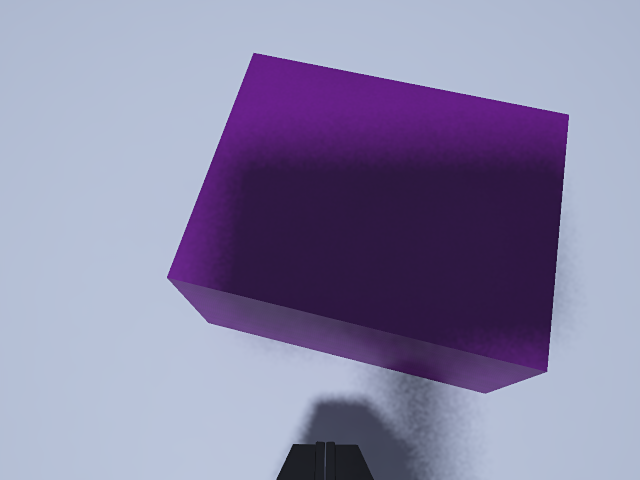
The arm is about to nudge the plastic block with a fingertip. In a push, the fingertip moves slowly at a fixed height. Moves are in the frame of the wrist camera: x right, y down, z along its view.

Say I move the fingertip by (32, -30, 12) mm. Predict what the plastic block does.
It slides, and turns counterclockwise by about 25° (seen from above).
